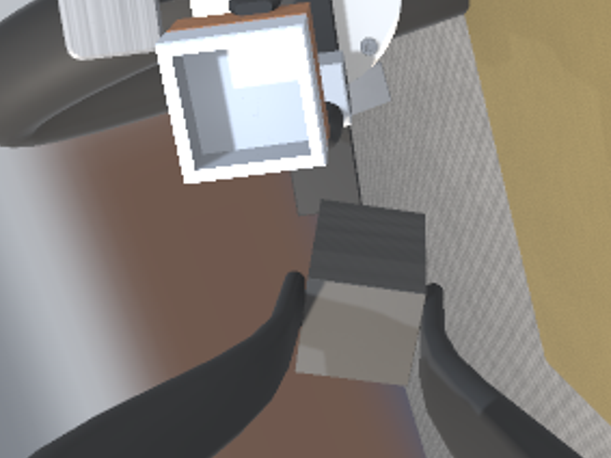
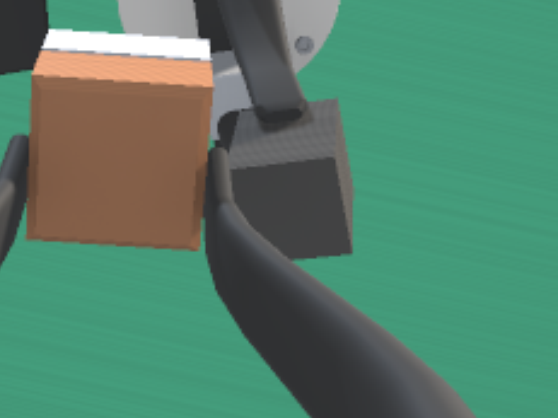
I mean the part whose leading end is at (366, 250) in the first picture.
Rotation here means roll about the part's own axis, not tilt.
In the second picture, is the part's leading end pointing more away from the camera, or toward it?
Toward
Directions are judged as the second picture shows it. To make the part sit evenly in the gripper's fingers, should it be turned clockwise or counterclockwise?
Clockwise
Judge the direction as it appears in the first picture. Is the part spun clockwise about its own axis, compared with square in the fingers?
Yes
